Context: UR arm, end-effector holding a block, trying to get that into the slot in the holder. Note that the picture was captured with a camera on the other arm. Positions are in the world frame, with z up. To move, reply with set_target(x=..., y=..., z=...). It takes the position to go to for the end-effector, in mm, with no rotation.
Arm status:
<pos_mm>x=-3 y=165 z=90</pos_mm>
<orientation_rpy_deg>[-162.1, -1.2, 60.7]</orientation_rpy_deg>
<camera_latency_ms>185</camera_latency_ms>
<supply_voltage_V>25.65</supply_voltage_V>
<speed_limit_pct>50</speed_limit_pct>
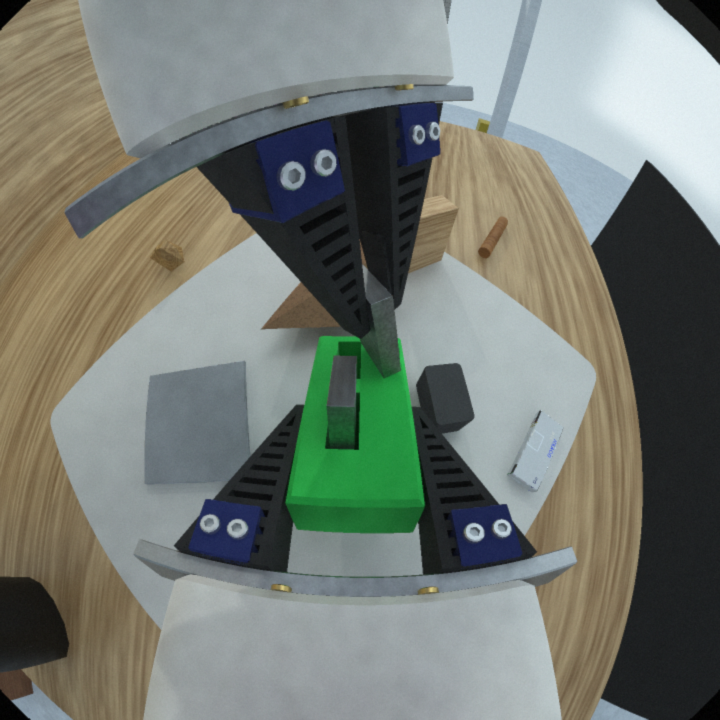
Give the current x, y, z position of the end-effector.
x=-3 y=165 z=90
